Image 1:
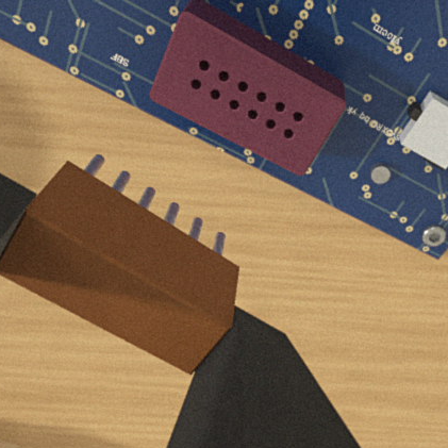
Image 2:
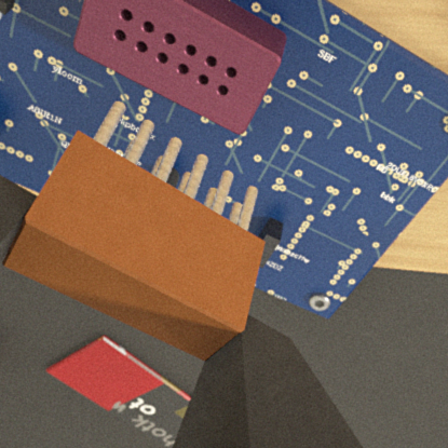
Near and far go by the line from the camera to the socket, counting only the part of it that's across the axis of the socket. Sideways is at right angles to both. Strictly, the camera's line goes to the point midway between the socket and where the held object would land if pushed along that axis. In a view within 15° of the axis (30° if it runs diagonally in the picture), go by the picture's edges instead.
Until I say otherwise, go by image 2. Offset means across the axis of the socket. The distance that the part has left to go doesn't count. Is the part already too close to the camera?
Yes

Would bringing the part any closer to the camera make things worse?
Yes

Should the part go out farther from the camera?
Yes

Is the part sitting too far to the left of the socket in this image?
No

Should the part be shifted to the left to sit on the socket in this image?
Yes

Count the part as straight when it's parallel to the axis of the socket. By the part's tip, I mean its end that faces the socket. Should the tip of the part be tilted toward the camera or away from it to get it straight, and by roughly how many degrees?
Away from the camera, 7°

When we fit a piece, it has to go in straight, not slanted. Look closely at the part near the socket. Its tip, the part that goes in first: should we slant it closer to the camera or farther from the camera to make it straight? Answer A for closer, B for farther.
B

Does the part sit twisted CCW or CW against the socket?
It sits twisted 9° CW.

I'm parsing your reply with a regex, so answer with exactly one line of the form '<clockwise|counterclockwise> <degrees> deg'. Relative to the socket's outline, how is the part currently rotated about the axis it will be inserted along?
clockwise 9 deg

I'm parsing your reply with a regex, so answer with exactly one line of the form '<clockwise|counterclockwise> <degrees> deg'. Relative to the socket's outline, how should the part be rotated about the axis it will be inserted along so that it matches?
counterclockwise 9 deg
